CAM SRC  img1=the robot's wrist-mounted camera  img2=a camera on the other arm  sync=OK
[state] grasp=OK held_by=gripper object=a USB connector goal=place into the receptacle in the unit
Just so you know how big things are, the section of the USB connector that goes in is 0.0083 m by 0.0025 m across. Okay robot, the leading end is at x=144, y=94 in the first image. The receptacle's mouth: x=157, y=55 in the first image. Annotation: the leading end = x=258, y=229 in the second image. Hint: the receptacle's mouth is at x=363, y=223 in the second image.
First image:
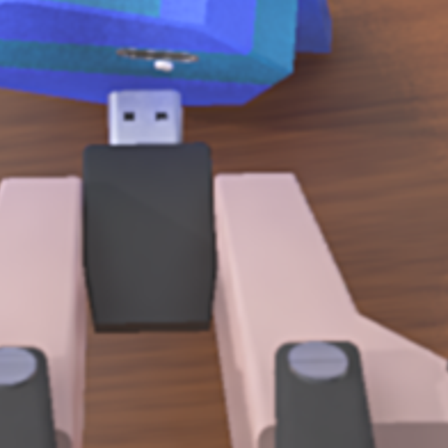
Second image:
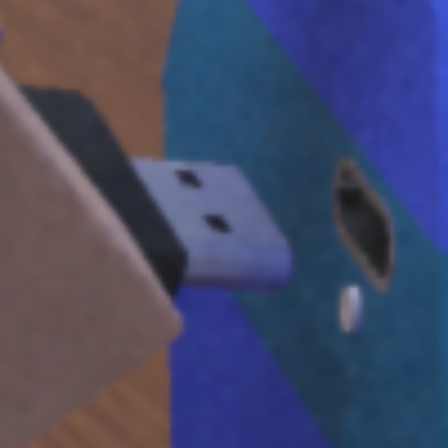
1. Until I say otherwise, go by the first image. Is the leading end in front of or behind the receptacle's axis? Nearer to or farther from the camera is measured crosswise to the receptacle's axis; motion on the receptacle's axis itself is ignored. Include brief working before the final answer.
The first image: leading end at x=144, y=94, receptacle at x=157, y=55
The second image: leading end at x=258, y=229, receptacle at x=363, y=223
Let g be the gap along the axis, d the offset away from the first image's camera, and s the offset to the right in the first image
s ≈ -1.0 mm
In the first image it looks 4.6 mm out along the axis: 0.97 g + 0.23 d = 4.6
In the second image it looks 0.0 mm across the axis (down is positive): 0.82 d + 0.57 s = 0.0
Solving: g = 4.6 mm, d = 0.7 mm
So: Behind
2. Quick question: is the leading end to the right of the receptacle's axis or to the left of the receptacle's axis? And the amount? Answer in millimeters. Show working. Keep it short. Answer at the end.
Leading end at x=144, y=94, receptacle at x=157, y=55
Gap along the axis ≈ 4.6 mm
Pushed straight in, it lands at x=148, y=55
Its miss has a component of 8.5 px to the left
Scale that way ≈ 8.6 px/mm
Offset = 8.5 / 8.6 = 1.0 mm
So: 1.0 mm left
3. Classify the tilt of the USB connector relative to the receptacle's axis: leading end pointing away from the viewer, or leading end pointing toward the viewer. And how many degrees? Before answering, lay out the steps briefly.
If it were straight, the USB connector would be seen about 78° from end-on
It's seen about 66° from end-on
Its tail end leans 78 - 66 = 12° toward the viewer, so its leading end points away from the viewer
So: 12 degrees away
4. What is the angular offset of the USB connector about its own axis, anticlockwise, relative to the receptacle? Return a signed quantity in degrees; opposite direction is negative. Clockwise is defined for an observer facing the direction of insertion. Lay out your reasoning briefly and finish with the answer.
Across its leading end, its midline runs from x=109, y=94 to x=179, y=93
Matched to the receptacle, that would run from x=109, y=97 to x=179, y=90
So it's rolled about 12° clockwise
So: -12
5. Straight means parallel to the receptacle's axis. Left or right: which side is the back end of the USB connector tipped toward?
Right
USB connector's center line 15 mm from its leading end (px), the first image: x=148, y=220
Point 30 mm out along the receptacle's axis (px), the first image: x=127, y=324
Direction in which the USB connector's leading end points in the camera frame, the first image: [-0.01, -0.85, 0.53]
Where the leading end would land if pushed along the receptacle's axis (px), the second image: x=355, y=224
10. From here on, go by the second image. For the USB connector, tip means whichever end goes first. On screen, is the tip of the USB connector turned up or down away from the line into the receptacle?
down
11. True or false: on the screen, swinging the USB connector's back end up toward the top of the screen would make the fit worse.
True
